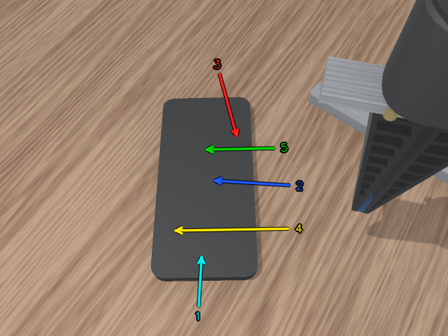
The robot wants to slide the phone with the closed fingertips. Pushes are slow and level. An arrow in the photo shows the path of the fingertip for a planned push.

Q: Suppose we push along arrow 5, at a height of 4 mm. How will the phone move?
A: It slides, and turns counterclockwise by about 25° (seen from above).
